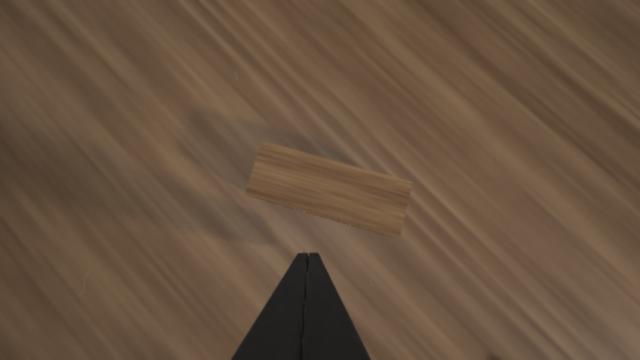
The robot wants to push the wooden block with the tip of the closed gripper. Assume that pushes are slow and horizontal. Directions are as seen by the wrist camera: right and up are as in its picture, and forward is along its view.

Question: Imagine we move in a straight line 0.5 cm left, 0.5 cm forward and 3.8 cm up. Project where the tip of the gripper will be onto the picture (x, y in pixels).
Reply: (296, 169)

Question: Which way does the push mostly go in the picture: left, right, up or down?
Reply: up

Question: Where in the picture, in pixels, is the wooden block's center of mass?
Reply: (328, 191)

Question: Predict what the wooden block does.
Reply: It slides, and turns clockwise by about 35° (seen from above).
